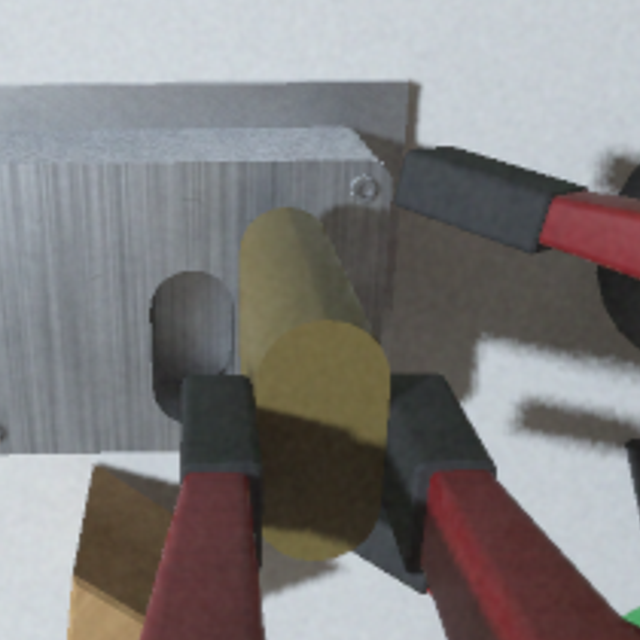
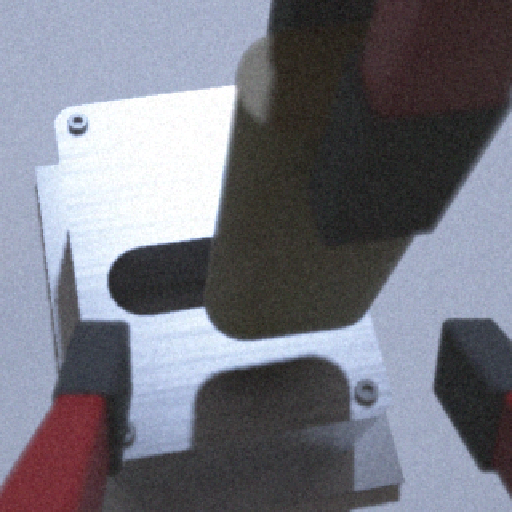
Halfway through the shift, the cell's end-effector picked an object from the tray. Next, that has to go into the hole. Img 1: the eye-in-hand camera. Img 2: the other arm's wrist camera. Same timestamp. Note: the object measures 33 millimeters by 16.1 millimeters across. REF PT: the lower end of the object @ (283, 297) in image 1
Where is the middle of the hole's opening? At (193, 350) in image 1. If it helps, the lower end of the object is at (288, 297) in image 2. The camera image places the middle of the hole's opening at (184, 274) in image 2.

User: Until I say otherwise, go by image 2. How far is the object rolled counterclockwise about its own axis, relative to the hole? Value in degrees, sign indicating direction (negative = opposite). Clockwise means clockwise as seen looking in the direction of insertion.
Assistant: -1

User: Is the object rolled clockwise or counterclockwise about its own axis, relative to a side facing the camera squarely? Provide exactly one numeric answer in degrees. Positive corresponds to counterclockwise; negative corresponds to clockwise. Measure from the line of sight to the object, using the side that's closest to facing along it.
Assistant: 31

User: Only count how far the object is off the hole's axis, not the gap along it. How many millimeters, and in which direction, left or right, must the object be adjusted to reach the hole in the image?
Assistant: 22 mm, left

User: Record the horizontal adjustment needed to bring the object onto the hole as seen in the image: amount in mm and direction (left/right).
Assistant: 22 mm left

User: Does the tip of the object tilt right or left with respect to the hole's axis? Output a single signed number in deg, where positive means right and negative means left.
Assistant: -1

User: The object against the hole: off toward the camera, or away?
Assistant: toward the camera

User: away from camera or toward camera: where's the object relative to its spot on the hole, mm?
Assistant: toward camera, 10 mm

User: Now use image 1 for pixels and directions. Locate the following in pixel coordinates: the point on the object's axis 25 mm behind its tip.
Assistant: (295, 345)

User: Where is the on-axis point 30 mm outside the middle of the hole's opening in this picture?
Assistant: (193, 414)

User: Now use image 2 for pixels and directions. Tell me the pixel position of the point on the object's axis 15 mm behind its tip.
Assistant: (302, 260)

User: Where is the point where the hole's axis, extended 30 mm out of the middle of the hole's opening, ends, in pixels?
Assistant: (185, 202)

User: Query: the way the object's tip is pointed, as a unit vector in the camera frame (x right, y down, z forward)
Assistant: [-0.07, 0.38, 0.92]

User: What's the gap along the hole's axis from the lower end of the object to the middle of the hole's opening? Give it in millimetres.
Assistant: 18 mm

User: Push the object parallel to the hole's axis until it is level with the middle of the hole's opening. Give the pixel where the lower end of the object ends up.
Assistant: (277, 331)

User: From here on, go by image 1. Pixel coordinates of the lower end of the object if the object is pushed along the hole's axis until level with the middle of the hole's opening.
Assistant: (276, 267)

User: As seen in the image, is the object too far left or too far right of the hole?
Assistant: Too far right

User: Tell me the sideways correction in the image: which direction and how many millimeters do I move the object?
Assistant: Left, 18 mm
